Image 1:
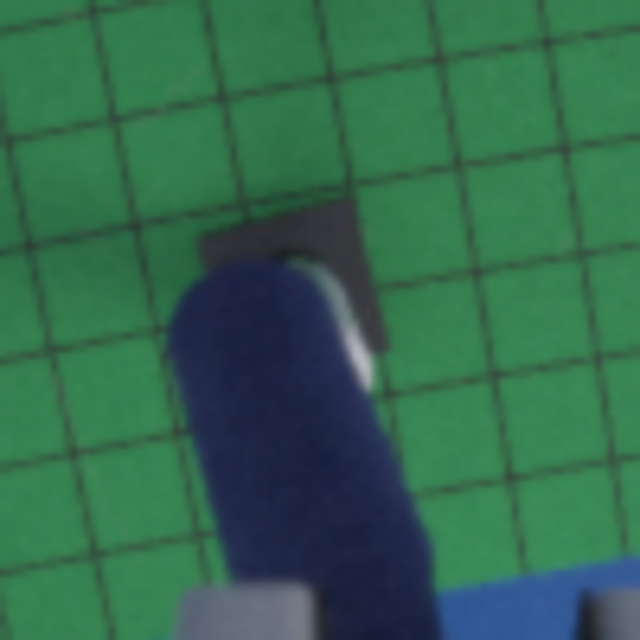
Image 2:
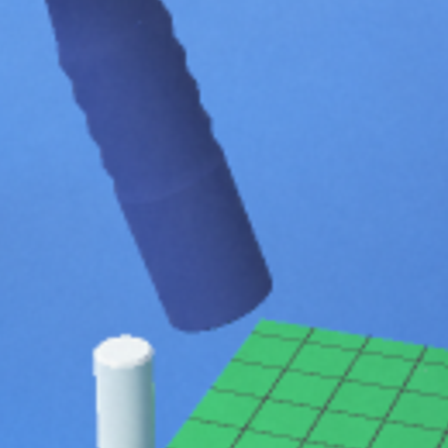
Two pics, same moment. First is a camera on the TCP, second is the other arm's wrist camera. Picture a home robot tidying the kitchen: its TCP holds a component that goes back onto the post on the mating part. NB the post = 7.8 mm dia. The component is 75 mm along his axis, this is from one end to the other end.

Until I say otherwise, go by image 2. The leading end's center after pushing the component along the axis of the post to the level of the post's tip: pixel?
[221, 346]
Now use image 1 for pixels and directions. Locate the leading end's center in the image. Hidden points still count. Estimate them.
[250, 333]
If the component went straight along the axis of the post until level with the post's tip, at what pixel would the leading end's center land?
[249, 322]
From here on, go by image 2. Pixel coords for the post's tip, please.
[123, 349]
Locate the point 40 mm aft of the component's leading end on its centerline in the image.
[105, 16]
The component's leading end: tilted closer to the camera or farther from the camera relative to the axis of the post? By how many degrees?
Closer, 3 deg
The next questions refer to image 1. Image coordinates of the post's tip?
[329, 443]
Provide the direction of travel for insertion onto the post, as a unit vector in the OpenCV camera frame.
[-0.01, -0.34, 0.94]
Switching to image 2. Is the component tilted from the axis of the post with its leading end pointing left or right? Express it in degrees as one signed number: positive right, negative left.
20
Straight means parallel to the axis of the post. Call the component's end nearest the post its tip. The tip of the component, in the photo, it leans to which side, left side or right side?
right
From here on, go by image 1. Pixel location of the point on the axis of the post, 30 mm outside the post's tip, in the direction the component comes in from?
[348, 526]
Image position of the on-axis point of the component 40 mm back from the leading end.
[343, 600]
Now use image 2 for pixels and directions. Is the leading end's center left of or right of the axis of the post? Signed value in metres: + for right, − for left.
0.0129
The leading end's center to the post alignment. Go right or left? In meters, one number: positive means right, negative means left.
-0.0129
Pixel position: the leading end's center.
[221, 302]
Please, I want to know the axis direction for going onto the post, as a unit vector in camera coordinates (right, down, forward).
[0.08, 0.80, 0.59]
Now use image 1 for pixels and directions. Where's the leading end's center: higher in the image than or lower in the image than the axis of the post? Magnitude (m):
Higher, 0.0108 m
